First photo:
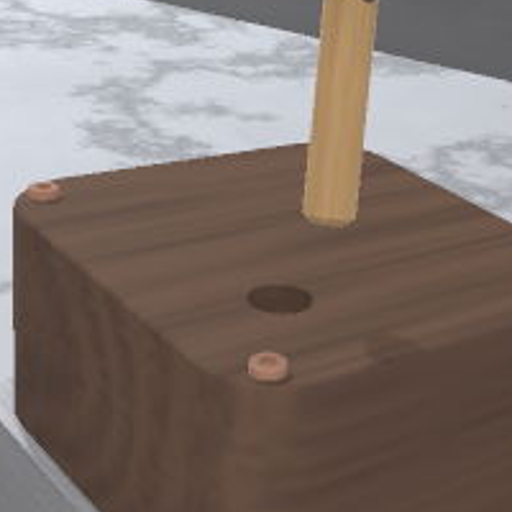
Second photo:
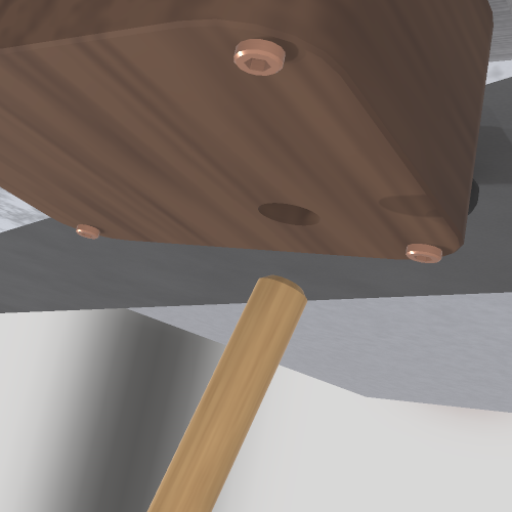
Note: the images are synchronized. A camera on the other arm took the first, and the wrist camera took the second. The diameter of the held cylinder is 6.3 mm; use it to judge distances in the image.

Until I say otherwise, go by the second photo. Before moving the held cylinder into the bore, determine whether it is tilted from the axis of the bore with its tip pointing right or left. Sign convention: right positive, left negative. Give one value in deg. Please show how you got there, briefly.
Tip at (285, 284)
20 mm back along its center line: (215, 434)
If it were straight, that would be at (252, 450)
The difference has a component of 39.3 px left
At about 9.09 px/mm, that's 39.3 / 9.09 = 4.3 mm
Its tail end leans asin(4.3 / 20) = 12° that way, so its tip points right
=> 12
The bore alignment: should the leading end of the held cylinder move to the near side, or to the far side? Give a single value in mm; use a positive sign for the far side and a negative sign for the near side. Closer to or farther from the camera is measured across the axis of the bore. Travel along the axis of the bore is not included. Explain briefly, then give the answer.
The second photo: tip at (285, 284), bore at (288, 214)
The first photo: tip at (328, 222), bore at (280, 299)
Let g be the gap along the axis, d the offset away from the second photo's camera, and s the offset to the right in the second photo
s ≈ 1.3 mm
In the second photo it looks 8.4 mm out along the axis: 0.95 g + 0.32 d = 8.4
In the first photo it looks 4.9 mm across the axis (right is positive): -0.99 d + 0.16 s = 4.9
Solving: g = 10.4 mm, d = -4.7 mm
=> 4.7
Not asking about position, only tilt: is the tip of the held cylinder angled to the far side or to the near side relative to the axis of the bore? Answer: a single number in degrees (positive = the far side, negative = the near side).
3
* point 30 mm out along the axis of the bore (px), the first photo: (298, 57)
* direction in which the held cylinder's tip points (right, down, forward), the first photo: [-0.11, 0.99, 0.11]
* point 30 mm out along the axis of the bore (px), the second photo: (241, 444)
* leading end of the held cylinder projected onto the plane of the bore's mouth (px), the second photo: (301, 204)
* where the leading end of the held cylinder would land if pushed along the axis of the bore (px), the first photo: (321, 303)
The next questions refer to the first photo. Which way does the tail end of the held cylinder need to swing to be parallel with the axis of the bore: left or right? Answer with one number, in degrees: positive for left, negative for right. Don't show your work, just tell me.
1
